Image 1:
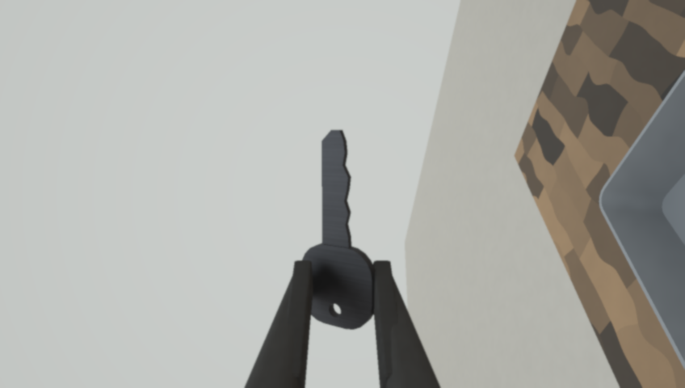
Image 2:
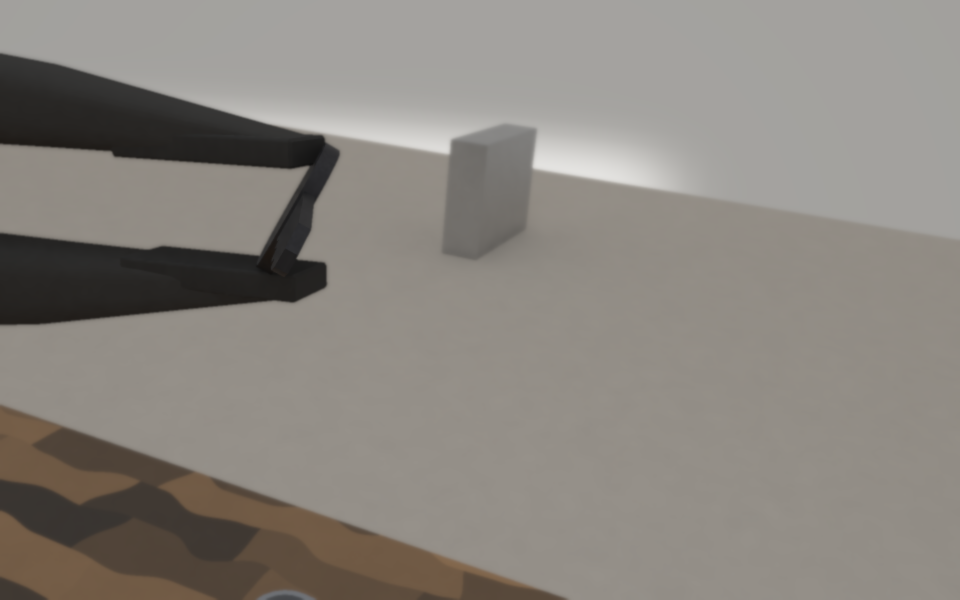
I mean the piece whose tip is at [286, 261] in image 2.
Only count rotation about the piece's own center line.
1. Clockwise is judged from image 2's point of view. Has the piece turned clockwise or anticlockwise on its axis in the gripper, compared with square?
clockwise
